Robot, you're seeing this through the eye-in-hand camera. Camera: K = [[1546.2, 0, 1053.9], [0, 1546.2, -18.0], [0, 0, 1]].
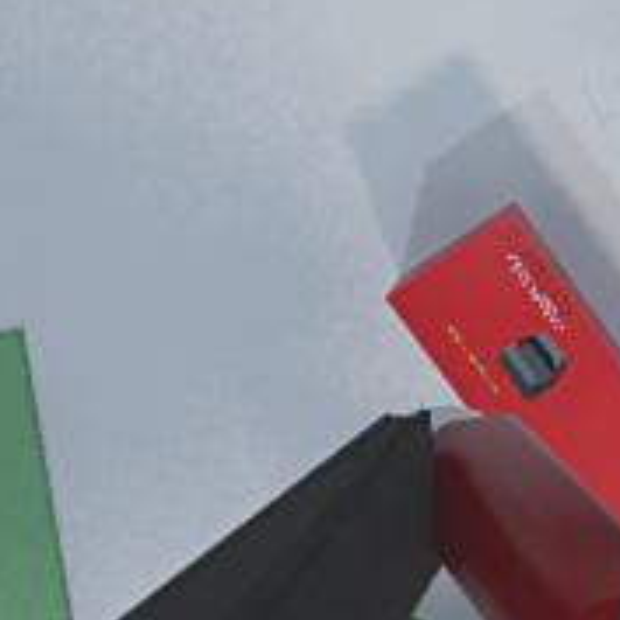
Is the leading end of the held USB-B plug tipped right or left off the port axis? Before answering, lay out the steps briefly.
Leading end at (442, 441)
30 mm back along its center line: (527, 544)
If it were straight, that would be at (414, 525)
The difference has a component of 113.1 px right
At about 11.88 px/mm, that's 113.1 / 11.88 = 9.5 mm
Its rear end leans asin(9.5 / 30) = 18° that way, so its leading end points left
So: Left
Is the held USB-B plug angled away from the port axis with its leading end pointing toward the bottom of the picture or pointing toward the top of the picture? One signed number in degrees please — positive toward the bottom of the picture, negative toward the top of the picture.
-6
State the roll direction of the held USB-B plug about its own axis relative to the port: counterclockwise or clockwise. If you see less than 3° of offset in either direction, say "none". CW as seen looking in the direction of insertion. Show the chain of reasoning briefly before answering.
Across its leading end, its midline runs from (406, 446) to (477, 436)
Matched to the port, that would run from (411, 464) to (471, 417)
So it's rolled about 36° clockwise
So: Clockwise
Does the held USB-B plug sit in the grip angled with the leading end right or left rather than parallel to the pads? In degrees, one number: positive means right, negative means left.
-35
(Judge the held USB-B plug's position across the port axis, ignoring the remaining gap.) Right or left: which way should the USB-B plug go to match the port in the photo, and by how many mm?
Right, 8.0 mm
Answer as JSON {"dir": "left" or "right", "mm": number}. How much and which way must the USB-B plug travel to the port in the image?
{"dir": "right", "mm": 8.0}
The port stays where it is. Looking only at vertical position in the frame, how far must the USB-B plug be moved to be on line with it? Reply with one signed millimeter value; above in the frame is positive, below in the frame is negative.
-4.2 mm
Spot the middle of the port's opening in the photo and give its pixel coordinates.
(534, 364)
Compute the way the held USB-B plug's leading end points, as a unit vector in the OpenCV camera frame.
[-0.58, -0.08, 0.81]
